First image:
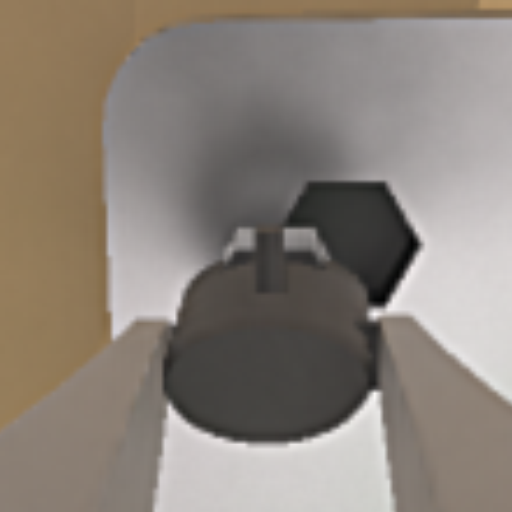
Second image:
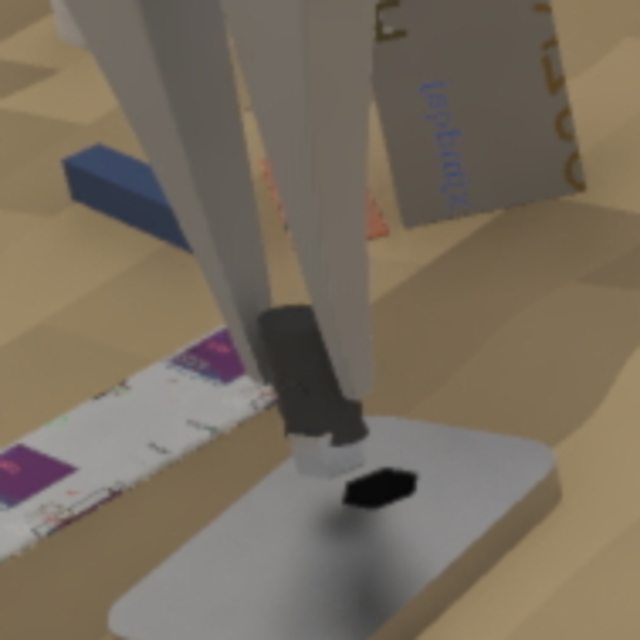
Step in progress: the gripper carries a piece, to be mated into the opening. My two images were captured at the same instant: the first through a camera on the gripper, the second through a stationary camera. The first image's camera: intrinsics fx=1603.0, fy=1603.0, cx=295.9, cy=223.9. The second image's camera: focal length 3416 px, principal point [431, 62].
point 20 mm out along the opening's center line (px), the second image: [359, 400]
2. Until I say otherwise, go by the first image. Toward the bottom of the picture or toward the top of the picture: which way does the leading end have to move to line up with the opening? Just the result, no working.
up
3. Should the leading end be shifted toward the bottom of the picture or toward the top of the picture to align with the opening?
up
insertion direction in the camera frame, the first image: [-0.01, -0.24, 0.97]
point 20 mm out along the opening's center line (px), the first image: [354, 296]
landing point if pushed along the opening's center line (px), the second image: [340, 489]
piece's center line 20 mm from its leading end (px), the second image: [311, 372]
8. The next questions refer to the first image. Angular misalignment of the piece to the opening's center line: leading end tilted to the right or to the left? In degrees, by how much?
1.5° right
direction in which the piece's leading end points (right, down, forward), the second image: [0.21, 0.91, 0.35]
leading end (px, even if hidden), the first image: [276, 287]
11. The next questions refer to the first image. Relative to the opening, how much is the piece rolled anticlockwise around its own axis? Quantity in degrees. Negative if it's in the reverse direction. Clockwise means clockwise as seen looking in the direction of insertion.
0.0
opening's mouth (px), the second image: [380, 488]
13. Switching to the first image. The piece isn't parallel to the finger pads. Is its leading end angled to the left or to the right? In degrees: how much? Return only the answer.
1.5° right
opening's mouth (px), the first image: [346, 246]
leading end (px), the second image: [334, 461]
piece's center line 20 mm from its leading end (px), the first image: [271, 344]
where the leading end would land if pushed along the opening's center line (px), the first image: [276, 271]
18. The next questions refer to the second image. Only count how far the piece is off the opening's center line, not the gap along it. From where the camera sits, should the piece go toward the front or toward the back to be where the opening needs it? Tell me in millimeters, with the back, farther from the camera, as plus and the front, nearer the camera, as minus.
-3.2 mm
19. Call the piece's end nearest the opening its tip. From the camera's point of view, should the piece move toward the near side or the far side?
Toward the near side.
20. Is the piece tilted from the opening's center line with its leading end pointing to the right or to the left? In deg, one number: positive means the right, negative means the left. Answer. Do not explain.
1.0
